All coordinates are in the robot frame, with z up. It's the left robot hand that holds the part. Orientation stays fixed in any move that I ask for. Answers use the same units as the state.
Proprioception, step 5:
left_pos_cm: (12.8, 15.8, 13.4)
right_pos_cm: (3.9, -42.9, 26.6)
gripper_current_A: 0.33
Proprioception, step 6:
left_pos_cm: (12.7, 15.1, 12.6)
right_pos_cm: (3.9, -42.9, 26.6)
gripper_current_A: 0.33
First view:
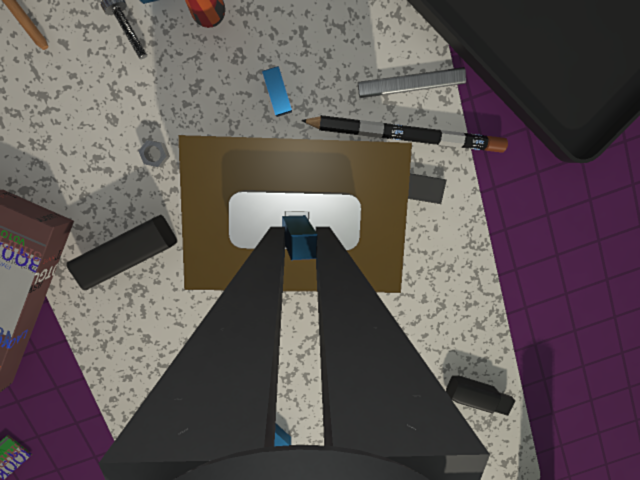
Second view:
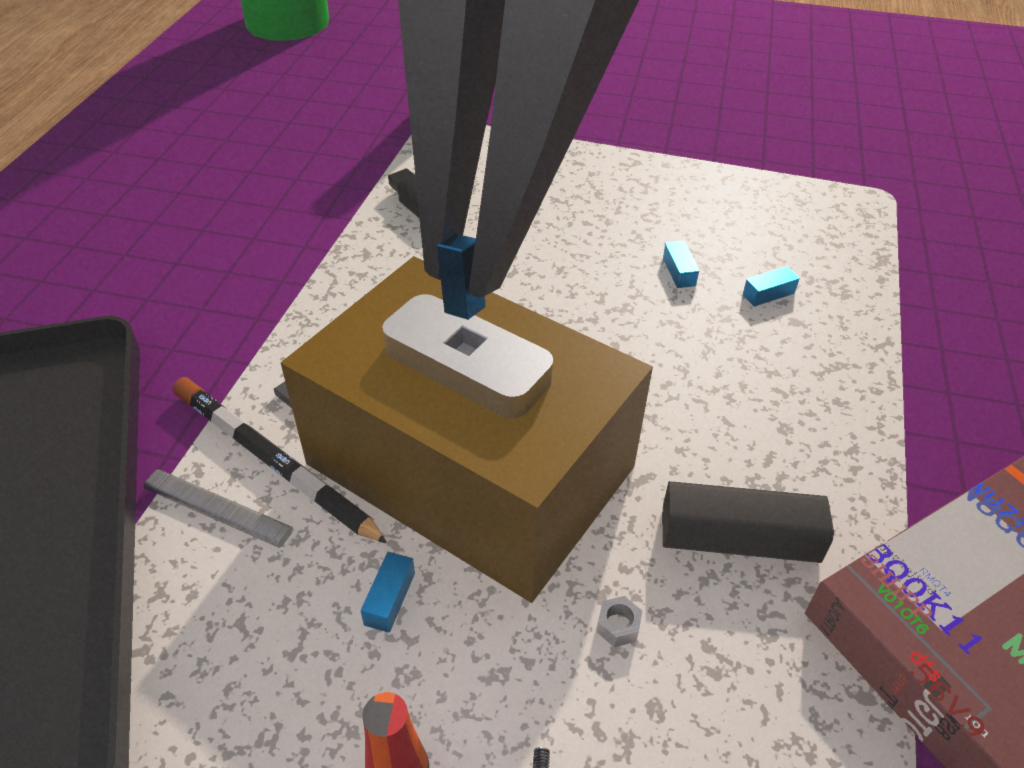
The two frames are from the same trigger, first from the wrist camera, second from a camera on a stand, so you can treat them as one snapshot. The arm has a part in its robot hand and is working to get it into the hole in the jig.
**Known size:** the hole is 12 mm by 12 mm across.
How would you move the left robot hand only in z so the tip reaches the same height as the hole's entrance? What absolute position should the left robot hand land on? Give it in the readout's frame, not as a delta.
(12.7, 15.1, 10.9)
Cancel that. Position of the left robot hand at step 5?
(12.8, 15.8, 13.4)
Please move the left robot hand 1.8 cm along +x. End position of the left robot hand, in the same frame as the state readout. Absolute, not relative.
(14.5, 15.1, 12.6)
